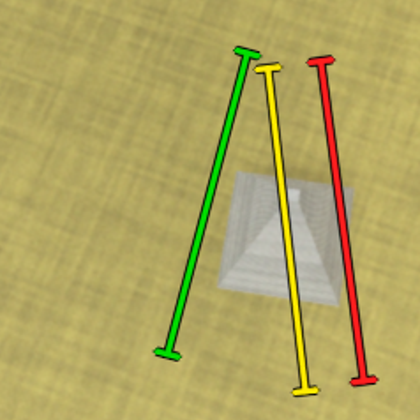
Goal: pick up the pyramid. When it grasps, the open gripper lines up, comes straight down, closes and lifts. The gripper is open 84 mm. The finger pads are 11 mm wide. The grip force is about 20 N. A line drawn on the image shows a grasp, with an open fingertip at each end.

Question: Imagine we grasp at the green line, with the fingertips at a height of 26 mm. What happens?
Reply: The fingers miss it, and close on air.
